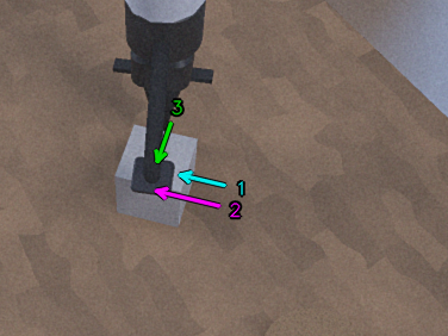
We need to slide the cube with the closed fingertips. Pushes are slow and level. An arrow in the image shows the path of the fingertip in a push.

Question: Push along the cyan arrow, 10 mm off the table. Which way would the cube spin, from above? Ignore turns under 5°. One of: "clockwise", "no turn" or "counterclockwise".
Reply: counterclockwise
